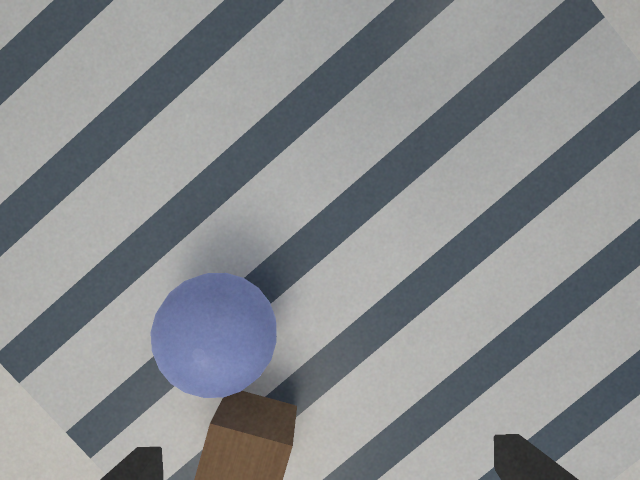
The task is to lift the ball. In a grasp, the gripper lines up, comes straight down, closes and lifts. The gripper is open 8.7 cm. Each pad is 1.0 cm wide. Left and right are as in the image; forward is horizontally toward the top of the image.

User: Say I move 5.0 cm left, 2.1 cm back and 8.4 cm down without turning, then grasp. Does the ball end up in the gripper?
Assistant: No

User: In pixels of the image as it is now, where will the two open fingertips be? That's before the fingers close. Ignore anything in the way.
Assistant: (122, 396) and (310, 389)
